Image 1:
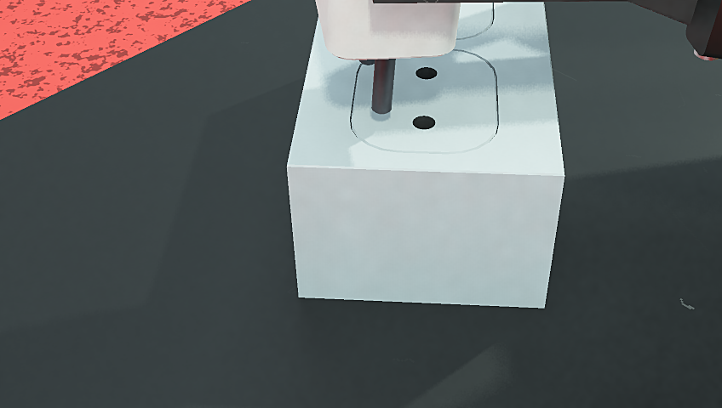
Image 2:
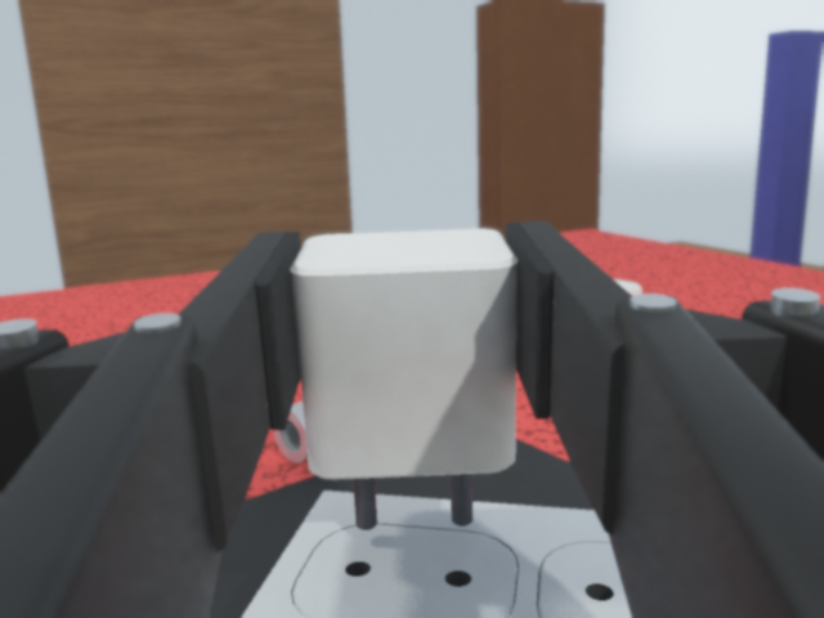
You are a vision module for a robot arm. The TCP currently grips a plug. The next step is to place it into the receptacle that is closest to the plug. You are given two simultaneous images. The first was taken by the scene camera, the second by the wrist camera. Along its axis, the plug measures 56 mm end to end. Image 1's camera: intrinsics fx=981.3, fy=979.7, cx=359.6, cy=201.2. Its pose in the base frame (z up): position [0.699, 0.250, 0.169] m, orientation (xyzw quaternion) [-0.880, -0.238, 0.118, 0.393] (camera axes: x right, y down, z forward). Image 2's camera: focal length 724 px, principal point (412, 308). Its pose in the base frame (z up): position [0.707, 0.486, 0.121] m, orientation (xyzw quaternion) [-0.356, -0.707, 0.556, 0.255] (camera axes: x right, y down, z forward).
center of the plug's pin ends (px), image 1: (374, 84)
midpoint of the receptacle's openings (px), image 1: (425, 97)
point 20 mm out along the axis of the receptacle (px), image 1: (427, 19)
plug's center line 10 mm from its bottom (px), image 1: (377, 46)
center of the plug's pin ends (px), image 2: (414, 523)
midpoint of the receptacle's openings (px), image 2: (407, 573)
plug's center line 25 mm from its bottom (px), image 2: (409, 410)
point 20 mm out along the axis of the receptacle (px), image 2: (403, 475)
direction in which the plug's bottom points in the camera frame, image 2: [0.04, 0.95, 0.32]
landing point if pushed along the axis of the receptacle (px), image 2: (415, 539)
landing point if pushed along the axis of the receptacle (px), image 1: (374, 97)

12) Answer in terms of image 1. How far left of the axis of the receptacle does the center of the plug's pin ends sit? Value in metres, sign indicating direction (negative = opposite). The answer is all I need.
0.011

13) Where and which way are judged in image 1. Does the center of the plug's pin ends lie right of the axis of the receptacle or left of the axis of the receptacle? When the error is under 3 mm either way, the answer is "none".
left

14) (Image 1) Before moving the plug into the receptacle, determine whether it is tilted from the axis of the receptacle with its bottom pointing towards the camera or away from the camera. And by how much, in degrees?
0.6 degrees towards

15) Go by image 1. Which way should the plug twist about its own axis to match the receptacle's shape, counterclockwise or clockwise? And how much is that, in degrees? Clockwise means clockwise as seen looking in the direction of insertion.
12.9 degrees clockwise

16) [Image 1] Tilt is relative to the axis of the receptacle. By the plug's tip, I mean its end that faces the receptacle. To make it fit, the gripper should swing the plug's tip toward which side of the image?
Right

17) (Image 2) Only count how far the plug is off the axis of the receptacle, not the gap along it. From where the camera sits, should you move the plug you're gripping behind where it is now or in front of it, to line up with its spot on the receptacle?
In front

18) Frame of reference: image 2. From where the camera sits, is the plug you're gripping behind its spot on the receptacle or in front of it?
Behind

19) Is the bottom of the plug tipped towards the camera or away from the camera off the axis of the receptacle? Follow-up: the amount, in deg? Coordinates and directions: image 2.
4.1 degrees away

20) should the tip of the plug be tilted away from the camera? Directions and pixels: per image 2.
no
